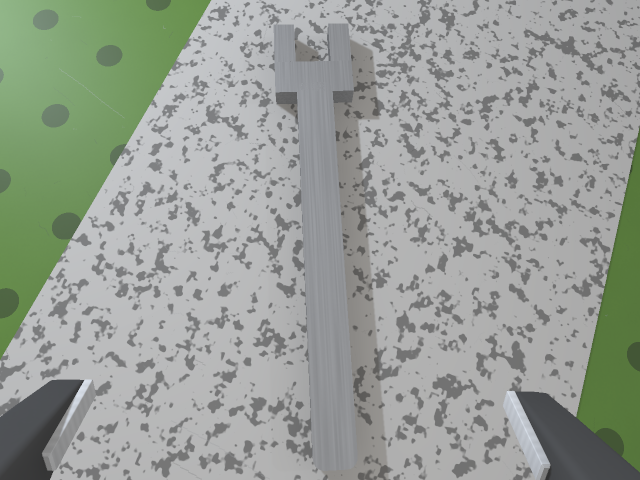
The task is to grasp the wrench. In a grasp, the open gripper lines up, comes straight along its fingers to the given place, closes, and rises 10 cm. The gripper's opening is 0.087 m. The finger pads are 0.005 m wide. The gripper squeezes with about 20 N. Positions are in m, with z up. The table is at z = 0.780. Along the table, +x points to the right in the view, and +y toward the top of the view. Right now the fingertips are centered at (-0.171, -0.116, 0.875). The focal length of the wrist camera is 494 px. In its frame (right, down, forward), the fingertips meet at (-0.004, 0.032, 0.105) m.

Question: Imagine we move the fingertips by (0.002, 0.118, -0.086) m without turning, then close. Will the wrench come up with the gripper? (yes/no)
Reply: yes

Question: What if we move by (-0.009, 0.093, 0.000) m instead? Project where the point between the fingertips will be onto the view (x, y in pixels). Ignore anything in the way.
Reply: (271, 29)

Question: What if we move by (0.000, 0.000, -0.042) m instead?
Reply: (301, 393)

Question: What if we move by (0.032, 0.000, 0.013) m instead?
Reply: (470, 391)

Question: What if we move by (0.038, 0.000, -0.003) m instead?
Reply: (476, 392)

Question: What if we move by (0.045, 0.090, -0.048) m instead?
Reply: (429, 134)

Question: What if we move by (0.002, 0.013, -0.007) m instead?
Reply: (312, 335)

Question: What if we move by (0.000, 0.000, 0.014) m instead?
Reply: (301, 391)
